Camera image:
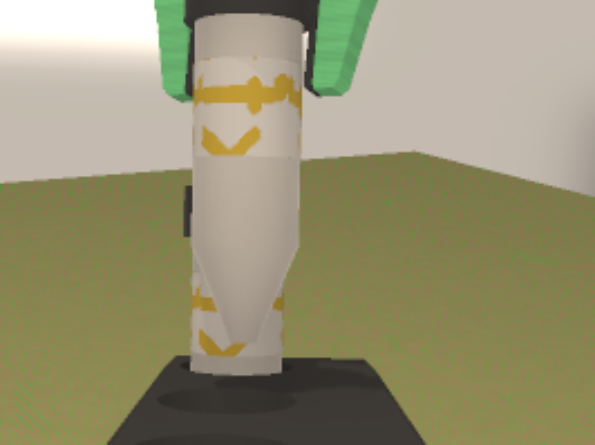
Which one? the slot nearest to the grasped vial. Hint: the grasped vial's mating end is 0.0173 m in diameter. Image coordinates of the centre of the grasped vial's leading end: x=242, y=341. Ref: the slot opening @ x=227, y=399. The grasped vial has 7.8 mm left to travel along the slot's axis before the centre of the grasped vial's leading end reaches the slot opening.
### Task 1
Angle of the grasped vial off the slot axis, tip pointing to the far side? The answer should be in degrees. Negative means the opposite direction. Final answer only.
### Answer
0
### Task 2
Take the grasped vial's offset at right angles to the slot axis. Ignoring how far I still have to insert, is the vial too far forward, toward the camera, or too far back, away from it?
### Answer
It's too far back.
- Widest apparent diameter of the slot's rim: 138 px
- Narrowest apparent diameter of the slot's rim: 26 px
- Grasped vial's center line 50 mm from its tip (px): x=249, y=30
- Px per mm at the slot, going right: 6.5
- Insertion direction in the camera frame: [-0.02, 1.00, 0.07]
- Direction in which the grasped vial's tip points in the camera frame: [-0.02, 1.00, 0.07]
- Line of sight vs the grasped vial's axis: 83 degrees
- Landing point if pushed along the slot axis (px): x=241, y=388
